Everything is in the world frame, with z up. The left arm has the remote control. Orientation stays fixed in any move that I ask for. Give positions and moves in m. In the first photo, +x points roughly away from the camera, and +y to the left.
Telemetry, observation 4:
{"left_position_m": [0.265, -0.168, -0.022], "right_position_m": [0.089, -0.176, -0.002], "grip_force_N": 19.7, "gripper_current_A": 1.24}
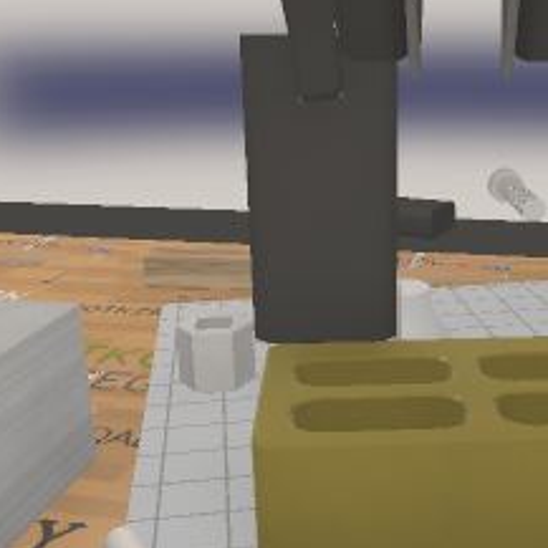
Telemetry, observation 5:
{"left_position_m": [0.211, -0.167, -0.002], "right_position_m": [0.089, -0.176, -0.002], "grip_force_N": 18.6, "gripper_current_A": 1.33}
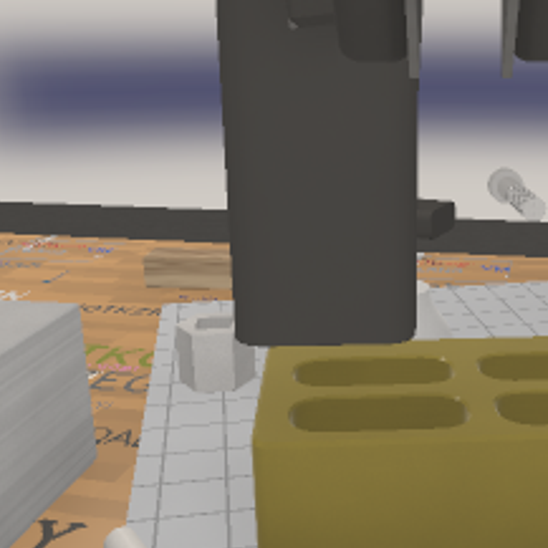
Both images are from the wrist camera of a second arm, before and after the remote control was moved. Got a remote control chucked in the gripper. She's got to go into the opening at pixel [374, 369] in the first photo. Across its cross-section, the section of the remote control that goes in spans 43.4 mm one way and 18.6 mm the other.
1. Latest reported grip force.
18.6 N
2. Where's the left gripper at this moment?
[0.211, -0.167, -0.002]
